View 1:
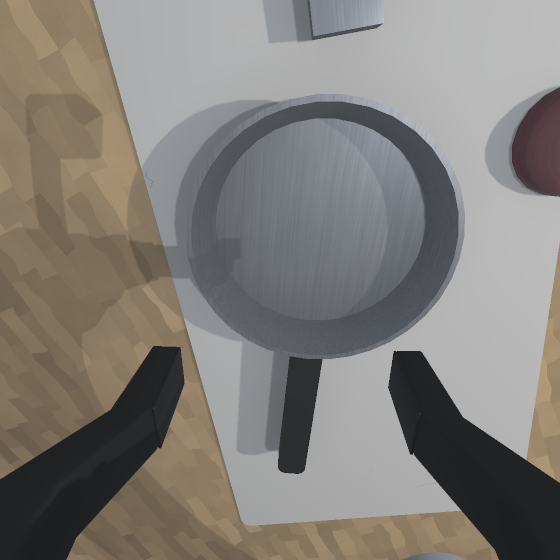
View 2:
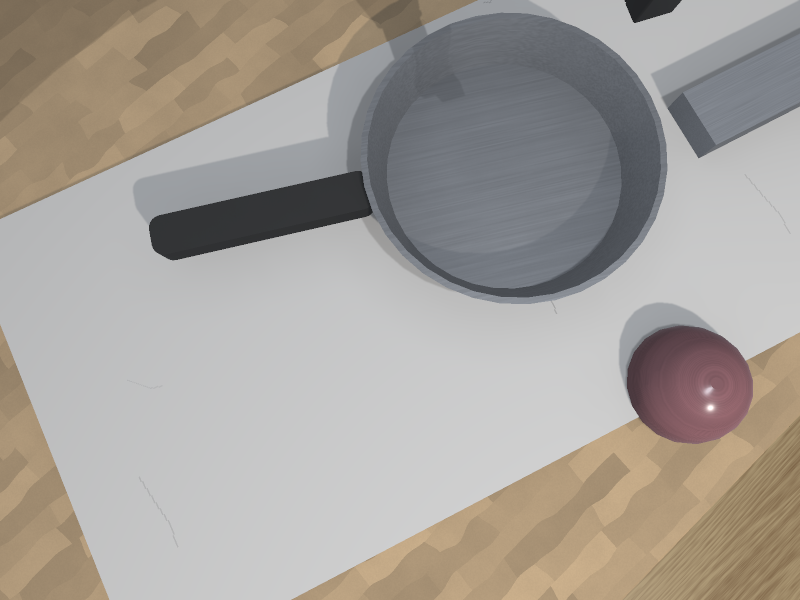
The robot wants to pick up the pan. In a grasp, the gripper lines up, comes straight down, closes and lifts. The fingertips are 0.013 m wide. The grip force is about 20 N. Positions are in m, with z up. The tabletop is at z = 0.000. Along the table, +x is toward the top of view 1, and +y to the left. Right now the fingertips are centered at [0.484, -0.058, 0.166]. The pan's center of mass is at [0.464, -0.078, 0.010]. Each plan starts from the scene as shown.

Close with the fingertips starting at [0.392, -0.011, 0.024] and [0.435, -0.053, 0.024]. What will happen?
It swings in the fingers, since they grip too far from its center of mass.

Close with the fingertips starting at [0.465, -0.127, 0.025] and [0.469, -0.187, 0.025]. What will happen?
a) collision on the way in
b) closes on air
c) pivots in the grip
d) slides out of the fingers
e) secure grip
c

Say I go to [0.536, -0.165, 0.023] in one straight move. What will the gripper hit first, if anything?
The pan
